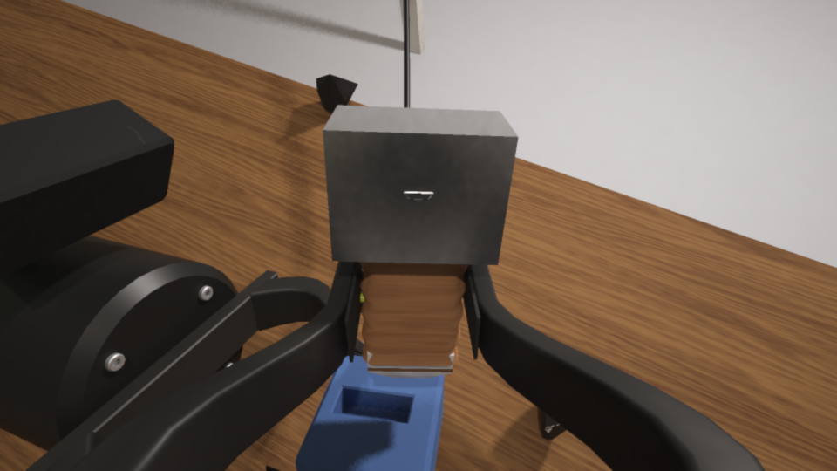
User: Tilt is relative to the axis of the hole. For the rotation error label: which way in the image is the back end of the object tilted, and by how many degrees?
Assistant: Right, 3°
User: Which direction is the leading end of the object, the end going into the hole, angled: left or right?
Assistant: left
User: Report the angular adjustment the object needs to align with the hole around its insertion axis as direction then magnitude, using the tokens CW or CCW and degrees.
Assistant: CW 11
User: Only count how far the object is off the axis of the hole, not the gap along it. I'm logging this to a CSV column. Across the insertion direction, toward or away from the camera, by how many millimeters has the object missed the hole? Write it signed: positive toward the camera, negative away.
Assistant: 3.7
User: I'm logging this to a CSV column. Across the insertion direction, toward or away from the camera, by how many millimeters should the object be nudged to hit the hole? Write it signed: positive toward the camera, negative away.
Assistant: -3.7
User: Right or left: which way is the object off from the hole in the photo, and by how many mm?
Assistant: Right, 10.1 mm
